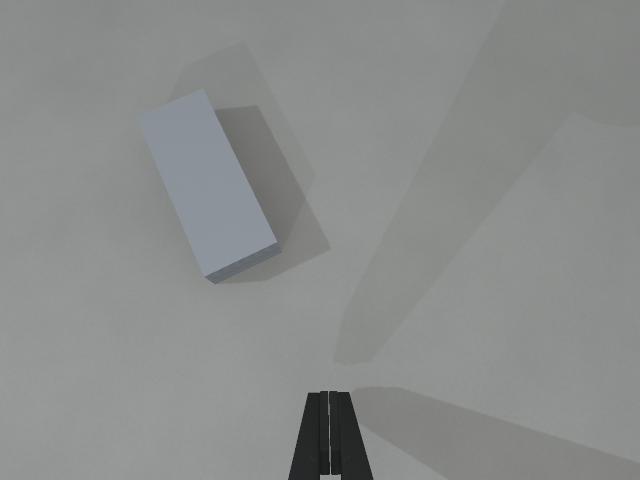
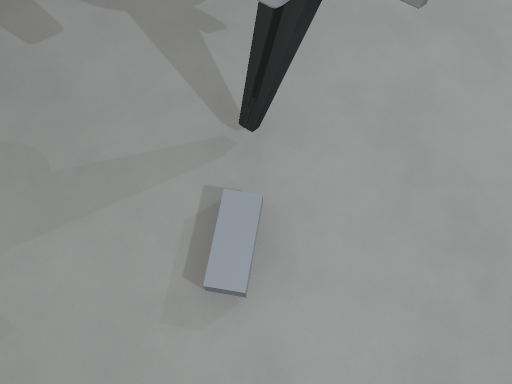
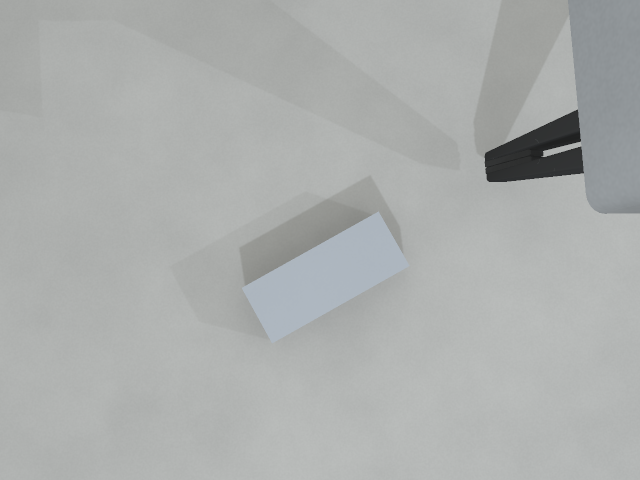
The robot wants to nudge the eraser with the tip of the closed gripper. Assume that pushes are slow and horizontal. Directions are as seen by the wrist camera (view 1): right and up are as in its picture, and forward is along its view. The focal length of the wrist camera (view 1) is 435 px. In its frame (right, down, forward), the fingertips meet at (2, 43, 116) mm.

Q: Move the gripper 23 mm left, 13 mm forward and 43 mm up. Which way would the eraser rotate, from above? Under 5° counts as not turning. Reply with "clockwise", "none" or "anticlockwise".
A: none

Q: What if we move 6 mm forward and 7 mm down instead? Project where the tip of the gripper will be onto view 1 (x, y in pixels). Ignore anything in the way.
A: (328, 419)
